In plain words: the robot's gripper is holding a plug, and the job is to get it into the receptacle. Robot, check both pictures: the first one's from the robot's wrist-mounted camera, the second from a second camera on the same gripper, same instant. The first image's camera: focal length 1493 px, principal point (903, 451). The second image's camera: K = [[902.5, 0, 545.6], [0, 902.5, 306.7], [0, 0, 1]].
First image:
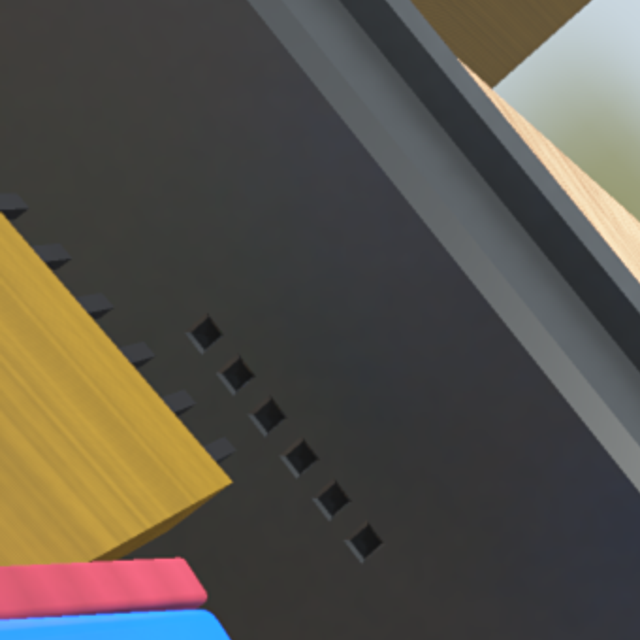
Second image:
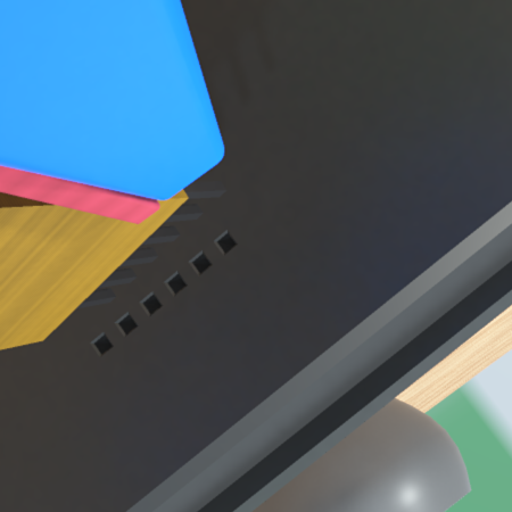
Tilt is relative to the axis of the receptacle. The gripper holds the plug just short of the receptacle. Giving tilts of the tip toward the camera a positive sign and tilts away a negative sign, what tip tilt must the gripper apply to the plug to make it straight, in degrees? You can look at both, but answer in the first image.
+13°

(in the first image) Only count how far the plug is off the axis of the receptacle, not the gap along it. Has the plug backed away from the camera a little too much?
Yes

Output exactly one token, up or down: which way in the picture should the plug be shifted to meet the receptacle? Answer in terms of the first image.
down

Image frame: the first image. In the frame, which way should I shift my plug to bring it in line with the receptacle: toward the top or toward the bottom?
bottom

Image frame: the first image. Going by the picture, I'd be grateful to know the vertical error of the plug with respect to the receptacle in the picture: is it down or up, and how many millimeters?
Up, 5 mm

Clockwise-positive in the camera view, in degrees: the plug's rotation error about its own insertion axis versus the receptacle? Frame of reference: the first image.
4°

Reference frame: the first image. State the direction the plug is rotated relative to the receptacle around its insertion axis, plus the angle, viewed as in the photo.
clockwise, 4°

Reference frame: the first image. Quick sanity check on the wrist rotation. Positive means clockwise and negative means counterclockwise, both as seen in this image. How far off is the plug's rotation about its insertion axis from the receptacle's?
4°

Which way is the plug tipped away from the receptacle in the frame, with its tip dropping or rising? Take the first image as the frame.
rising

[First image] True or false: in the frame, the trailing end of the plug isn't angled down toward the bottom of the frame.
False

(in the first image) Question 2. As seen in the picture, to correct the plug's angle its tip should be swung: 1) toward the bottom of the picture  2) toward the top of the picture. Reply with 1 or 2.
1
